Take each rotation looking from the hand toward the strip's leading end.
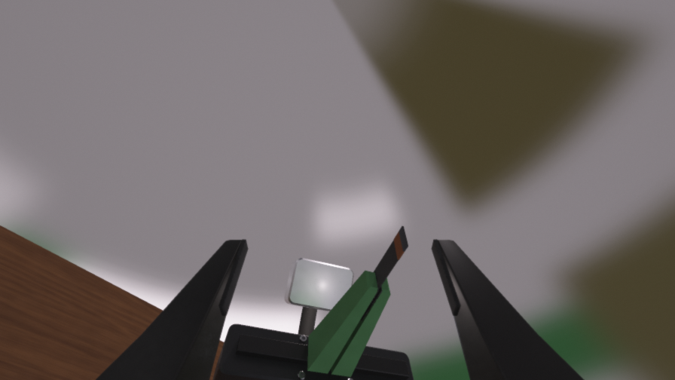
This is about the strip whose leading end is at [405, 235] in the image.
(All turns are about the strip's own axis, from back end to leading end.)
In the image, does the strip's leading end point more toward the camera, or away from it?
Toward
